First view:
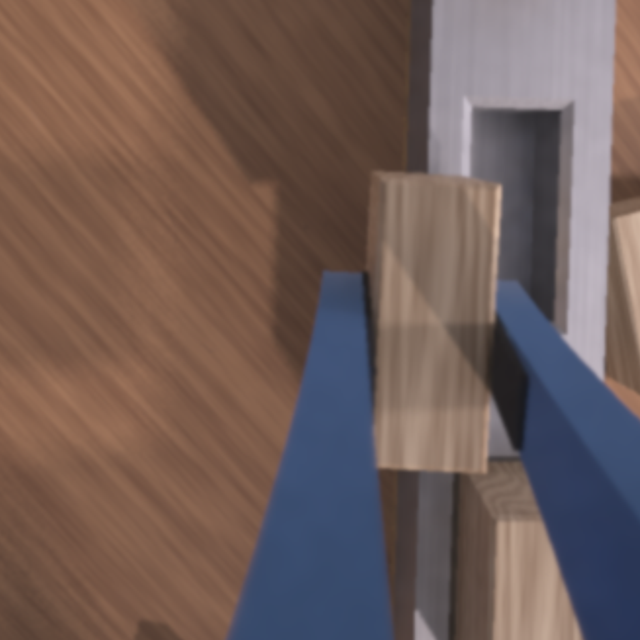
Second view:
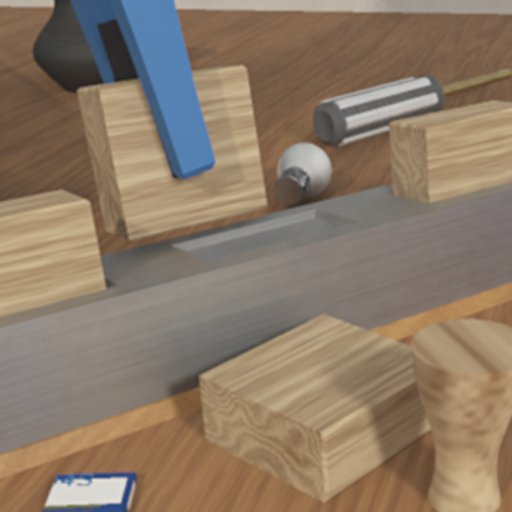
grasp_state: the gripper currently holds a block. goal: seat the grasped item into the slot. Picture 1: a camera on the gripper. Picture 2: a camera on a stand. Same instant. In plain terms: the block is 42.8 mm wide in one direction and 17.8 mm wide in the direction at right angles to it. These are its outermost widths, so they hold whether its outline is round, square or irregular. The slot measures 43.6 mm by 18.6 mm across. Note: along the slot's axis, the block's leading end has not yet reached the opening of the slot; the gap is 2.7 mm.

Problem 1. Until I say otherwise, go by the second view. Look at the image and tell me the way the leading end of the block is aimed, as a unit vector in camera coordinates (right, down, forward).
[0.12, 0.94, 0.33]
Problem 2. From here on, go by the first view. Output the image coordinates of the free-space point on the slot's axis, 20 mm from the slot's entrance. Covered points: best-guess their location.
(548, 225)
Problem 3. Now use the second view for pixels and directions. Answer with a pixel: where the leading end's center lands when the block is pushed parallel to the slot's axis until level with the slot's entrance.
(189, 230)
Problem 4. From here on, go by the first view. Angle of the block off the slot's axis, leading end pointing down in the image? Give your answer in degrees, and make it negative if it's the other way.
0
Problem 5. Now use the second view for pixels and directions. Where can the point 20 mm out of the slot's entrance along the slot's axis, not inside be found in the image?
(258, 161)
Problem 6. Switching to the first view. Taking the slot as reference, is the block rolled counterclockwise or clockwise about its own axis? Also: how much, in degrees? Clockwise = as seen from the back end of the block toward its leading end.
1 degree clockwise
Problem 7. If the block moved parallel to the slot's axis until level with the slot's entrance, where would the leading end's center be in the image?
(408, 279)
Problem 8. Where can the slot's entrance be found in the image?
(516, 215)
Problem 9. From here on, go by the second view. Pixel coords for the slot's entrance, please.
(266, 233)
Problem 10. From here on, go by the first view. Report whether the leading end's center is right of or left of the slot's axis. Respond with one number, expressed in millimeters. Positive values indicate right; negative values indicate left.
-21.8
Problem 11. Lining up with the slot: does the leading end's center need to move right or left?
Right
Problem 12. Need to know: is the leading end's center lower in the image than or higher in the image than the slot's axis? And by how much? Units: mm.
12.6 mm lower
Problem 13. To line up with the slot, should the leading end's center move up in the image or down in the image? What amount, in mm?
12.6 mm up
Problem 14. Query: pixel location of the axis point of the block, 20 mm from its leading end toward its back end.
(420, 301)
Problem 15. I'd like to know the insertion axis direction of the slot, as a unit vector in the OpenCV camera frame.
[-0.06, -0.02, 1.00]
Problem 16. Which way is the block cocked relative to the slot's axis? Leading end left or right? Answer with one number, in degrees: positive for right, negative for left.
4
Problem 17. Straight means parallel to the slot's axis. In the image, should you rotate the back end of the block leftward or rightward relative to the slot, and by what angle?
Rightward, 4°
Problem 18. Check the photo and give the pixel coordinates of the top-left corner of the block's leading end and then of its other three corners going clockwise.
(374, 175), (457, 179), (446, 387), (364, 383)
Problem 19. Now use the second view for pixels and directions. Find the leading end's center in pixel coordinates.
(188, 221)
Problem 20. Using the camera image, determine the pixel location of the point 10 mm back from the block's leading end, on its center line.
(181, 186)
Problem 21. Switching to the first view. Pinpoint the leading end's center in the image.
(410, 281)
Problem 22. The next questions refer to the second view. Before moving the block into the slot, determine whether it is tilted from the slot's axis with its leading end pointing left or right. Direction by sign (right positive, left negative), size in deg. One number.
2
